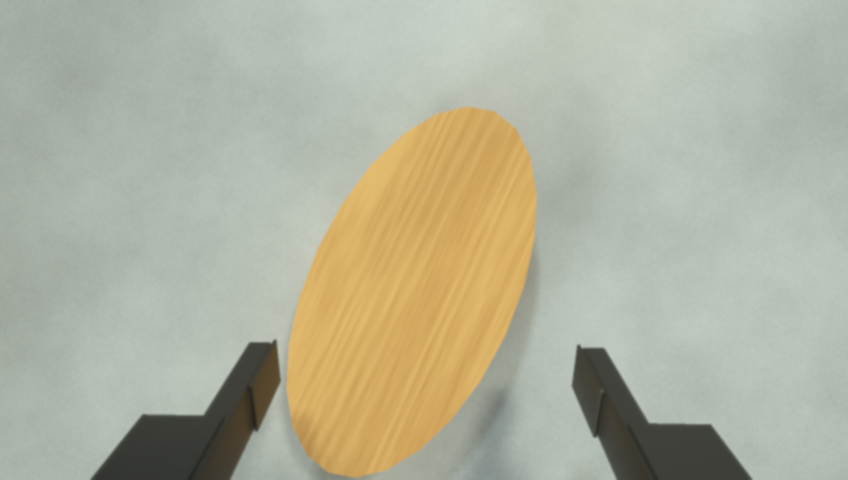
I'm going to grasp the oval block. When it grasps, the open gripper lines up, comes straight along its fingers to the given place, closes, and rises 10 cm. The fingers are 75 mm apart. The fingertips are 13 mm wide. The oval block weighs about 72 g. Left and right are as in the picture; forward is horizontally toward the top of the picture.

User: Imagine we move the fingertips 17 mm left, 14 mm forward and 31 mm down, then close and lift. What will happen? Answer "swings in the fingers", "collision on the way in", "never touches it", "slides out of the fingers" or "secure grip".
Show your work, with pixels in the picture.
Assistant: Open fingertips: (253, 291) and (491, 295)
Their height above the table: 12 mm
Way in: a finger hits the oval block at (495, 331).
Answer: collision on the way in

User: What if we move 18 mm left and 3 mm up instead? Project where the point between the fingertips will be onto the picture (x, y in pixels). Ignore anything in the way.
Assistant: (354, 365)

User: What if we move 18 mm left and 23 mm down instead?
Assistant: (366, 344)
